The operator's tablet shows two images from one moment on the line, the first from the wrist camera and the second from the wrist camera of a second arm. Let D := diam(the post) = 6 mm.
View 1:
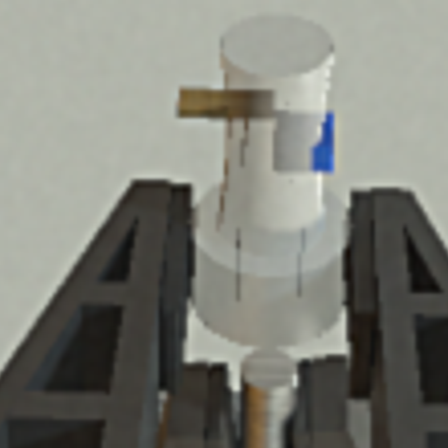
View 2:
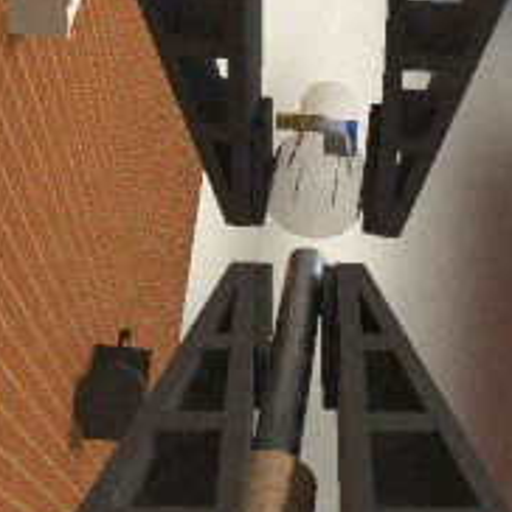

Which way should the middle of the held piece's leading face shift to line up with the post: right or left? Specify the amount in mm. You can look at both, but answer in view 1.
0 mm
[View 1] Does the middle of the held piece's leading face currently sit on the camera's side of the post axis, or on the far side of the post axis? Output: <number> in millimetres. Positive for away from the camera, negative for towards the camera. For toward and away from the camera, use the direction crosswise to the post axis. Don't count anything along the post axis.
-3
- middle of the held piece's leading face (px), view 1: [268, 294]
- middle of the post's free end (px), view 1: [268, 368]
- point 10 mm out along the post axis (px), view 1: [271, 296]
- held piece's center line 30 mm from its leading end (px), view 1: [277, 46]
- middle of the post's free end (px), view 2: [307, 262]
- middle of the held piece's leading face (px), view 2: [313, 200]
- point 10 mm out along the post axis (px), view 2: [314, 223]
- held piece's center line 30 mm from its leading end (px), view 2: [330, 106]
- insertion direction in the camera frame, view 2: [-0.09, 0.47, -0.88]
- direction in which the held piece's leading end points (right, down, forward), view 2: [-0.09, 0.47, -0.88]
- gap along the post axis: 13 mm
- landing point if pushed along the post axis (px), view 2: [305, 248]
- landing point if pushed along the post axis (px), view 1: [264, 386]
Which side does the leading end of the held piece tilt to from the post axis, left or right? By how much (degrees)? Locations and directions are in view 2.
0 degrees
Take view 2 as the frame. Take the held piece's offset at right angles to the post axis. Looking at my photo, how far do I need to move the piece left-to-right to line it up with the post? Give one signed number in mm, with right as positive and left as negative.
+1 mm
